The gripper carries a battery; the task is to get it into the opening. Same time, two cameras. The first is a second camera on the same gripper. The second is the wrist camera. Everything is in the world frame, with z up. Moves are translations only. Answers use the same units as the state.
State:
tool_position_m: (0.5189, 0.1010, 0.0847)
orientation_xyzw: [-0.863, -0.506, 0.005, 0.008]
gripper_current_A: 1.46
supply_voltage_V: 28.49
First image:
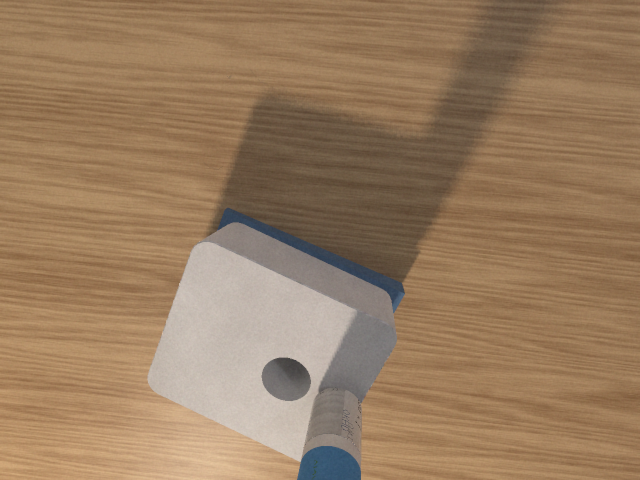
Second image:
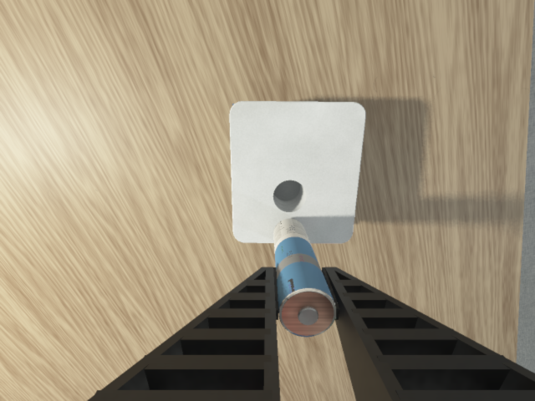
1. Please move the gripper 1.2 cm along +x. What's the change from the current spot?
(0.0120, 0.0000, 0.0000)
